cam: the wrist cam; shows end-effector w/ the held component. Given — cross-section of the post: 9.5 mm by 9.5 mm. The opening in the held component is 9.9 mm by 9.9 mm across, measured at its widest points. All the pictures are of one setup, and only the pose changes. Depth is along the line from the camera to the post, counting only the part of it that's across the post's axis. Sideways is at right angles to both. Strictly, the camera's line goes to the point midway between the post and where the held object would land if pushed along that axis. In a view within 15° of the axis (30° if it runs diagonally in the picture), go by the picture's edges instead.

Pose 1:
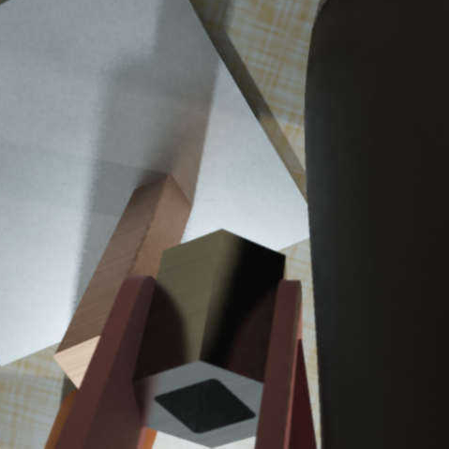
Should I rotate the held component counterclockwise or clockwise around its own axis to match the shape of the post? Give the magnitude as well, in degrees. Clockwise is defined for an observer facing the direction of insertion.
Clockwise, 2 degrees
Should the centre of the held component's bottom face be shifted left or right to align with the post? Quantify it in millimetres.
Left, 14.5 mm
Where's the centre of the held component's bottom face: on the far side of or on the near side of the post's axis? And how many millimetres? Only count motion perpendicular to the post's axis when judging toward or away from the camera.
Near side, 26.4 mm
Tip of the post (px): (93, 366)
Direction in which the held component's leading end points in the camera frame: [0.01, -0.69, 0.72]
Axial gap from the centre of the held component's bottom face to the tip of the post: 3.1 mm

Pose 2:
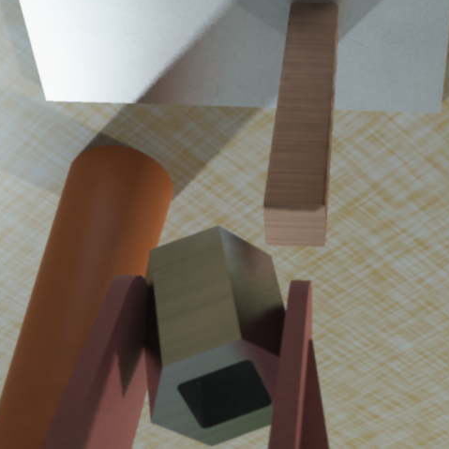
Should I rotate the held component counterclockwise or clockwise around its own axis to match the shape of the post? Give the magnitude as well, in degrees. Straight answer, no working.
Clockwise, 15 degrees
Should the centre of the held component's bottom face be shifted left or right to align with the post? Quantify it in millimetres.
Right, 12.1 mm
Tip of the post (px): (294, 225)
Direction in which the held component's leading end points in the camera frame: [-0.25, -0.60, 0.76]
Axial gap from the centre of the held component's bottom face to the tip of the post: 11.4 mm

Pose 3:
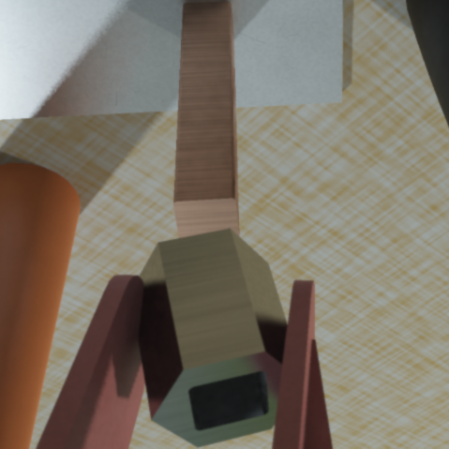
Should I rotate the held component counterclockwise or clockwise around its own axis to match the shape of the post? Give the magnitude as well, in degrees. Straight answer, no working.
0 degrees
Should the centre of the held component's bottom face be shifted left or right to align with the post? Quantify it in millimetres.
Right, 0.9 mm
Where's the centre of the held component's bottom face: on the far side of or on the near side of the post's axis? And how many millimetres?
Near side, 1.1 mm
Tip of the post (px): (207, 221)
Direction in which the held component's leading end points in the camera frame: [-0.30, -0.66, 0.69]
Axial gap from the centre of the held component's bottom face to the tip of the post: 12.2 mm

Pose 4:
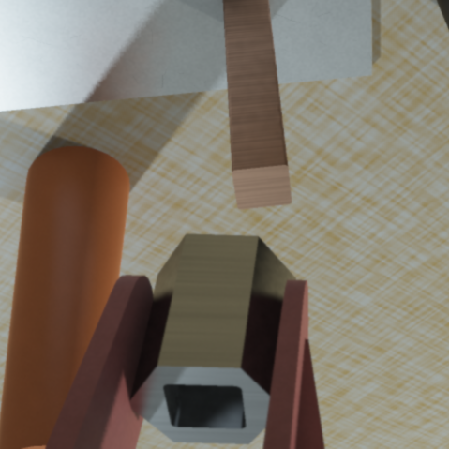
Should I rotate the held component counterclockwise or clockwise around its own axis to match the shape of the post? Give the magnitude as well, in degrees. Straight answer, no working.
Counterclockwise, 2 degrees
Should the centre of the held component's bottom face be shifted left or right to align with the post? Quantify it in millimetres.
Right, 6.4 mm
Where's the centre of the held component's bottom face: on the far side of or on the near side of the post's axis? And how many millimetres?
Near side, 6.9 mm
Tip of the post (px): (262, 187)
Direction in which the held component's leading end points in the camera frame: [0.01, -0.69, 0.72]
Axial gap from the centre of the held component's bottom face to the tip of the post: 24.9 mm

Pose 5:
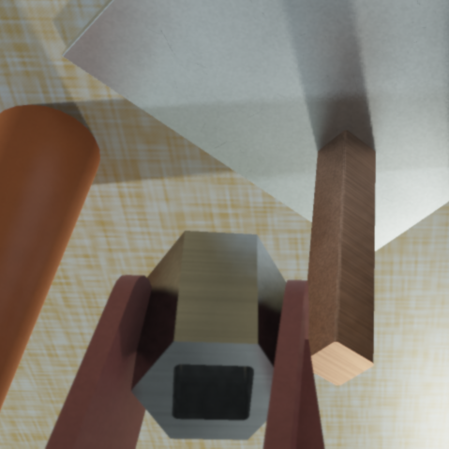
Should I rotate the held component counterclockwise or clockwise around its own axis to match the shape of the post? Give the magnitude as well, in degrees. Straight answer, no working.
Clockwise, 36 degrees
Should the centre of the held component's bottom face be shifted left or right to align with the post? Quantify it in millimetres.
Right, 20.2 mm
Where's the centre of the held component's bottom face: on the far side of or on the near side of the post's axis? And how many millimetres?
Near side, 28.3 mm
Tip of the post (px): (337, 364)
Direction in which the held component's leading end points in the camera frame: [-0.10, -0.57, 0.82]
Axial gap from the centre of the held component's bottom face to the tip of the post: 7.0 mm
